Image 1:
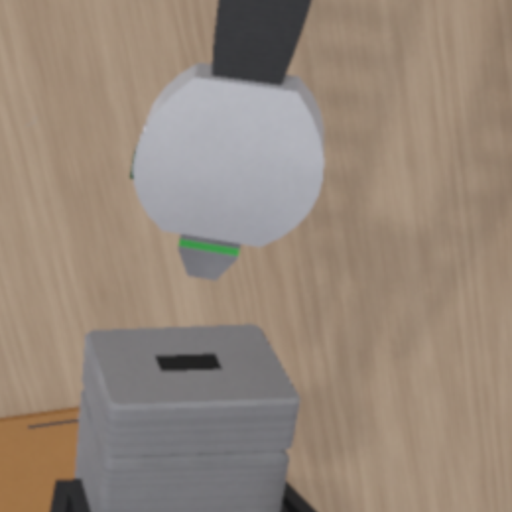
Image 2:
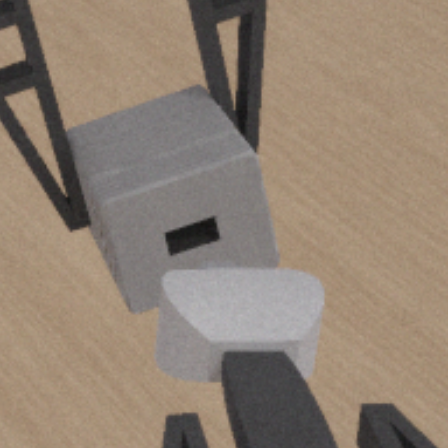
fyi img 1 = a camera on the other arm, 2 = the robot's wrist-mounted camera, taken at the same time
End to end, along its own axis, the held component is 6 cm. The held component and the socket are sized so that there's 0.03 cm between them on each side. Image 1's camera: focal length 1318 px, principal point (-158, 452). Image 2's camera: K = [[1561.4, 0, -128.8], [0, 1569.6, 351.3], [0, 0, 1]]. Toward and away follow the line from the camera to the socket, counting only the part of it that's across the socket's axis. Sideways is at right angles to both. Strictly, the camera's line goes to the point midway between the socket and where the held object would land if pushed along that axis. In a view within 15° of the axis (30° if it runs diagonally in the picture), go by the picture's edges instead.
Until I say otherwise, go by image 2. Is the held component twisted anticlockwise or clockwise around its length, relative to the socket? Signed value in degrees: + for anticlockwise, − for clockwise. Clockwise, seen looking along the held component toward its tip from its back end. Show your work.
Across its tip, its midline runs from (203, 267) to (228, 266)
Matched to the socket, that would run from (203, 270) to (227, 263)
So it's rolled about 18° clockwise
=> -18
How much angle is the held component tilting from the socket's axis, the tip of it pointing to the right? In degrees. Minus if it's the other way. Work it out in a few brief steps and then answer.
Tip at (215, 266)
30 mm back along its center line: (275, 420)
If it were straight, that would be at (304, 409)
The difference has a component of 29.8 px to the left
At about 10.81 px/mm, that's 29.8 / 10.81 = 2.8 mm
Its back end leans asin(2.8 / 30) = 5° that way, so its tip points to the right
=> 5
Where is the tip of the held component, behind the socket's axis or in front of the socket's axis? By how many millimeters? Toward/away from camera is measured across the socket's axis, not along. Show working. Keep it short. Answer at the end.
Image 2: tip at (215, 266), socket at (192, 236)
Image 1: tip at (202, 275), socket at (188, 362)
Let g be the gap along the axis, d the offset away from image 2's camera, and s the offset to the right in image 2
s ≈ 0.4 mm
In image 2 it looks 4.2 mm out along the axis: 0.51 g + 0.86 d = 4.2
In image 1 it looks 8.5 mm out along the axis: 0.87 g + 0.42 d - 0.25 s = 8.5
Solving: g = 10.5 mm, d = -1.4 mm
=> in front, 1.4 mm
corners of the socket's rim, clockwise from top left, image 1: (154, 355), (215, 353), (222, 369), (161, 371)
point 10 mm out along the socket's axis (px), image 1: (199, 274)
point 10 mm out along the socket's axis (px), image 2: (216, 275)
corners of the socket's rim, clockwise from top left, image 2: (163, 233), (215, 215), (220, 239), (169, 256)
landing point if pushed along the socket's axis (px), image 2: (190, 226)
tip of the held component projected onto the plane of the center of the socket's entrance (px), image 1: (190, 369)
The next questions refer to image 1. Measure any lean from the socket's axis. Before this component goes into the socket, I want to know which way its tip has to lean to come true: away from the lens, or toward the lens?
Away from the lens
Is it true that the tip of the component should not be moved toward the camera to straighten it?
Yes
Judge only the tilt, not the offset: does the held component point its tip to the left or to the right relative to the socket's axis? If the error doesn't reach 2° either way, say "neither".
left
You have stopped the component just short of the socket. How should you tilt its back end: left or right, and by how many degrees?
Left, 5°
